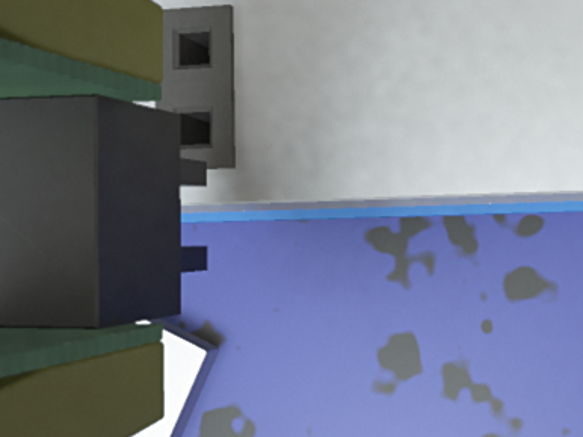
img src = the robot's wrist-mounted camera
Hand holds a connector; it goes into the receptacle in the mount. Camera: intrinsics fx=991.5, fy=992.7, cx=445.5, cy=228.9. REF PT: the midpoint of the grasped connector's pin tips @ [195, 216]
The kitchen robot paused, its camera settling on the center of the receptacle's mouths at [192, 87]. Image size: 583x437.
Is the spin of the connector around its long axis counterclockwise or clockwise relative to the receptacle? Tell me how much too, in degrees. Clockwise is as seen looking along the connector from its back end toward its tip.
Clockwise, 1 deg

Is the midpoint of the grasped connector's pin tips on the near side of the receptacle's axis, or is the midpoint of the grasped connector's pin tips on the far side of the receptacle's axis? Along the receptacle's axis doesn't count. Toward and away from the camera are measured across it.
Near side

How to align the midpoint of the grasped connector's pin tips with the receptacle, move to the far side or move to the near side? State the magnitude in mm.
Far side, 7.3 mm

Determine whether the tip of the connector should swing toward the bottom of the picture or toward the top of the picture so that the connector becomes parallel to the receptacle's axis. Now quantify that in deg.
Down, 2 deg

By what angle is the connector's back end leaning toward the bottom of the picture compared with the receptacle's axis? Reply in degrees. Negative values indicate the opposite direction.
+2

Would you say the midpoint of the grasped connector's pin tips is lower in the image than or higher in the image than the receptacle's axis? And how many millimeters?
Lower, 18.2 mm

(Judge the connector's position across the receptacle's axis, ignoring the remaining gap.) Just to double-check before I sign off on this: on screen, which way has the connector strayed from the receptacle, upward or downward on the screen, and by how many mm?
Downward, 18.2 mm
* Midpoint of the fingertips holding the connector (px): [87, 213]
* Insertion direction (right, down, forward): [0.18, 0.03, 0.98]
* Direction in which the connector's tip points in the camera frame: [0.20, 0.00, 0.98]
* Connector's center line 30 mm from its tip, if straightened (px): [82, 205]
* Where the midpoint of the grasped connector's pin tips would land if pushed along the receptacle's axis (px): [209, 217]
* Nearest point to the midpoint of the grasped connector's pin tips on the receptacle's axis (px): [178, 82]
